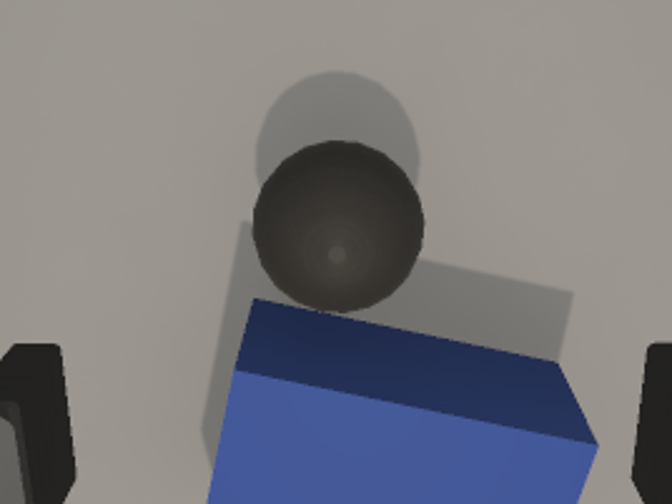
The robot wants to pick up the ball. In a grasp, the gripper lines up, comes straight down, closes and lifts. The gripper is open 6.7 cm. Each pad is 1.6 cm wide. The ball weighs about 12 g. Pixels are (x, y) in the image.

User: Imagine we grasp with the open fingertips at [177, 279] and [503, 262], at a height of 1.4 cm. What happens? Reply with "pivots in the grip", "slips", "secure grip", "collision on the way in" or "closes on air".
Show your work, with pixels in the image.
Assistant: Way in: clear.
The fingers overlap it by 1.9 cm from their tips.
Width at the pads: 3.3 cm
Once gripped, the pads press on it about 10° from head-on.
Weight: about 12 g
Center of mass: [338, 227], 1.0 cm horizontally from the middle of where it's gripped
The pads can hold that.
Answer: secure grip
